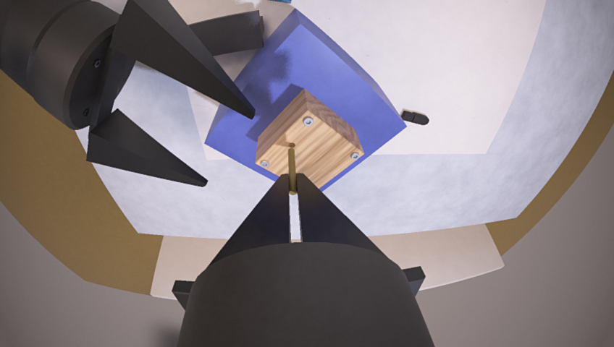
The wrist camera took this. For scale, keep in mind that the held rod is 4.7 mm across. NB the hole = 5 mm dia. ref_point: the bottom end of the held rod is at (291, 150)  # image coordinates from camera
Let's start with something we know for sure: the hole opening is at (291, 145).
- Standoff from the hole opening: 6.1 mm
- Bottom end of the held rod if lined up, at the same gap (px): (292, 150)
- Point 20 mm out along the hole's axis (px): (292, 164)
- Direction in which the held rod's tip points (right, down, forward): [-0.08, -0.71, 0.70]
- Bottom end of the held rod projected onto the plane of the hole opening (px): (290, 145)

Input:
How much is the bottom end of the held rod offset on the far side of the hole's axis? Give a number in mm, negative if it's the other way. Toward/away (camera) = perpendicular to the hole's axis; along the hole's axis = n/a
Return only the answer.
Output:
-0.1
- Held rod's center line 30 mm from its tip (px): (292, 181)

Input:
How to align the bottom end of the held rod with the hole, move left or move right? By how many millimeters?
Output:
Right, 0.7 mm
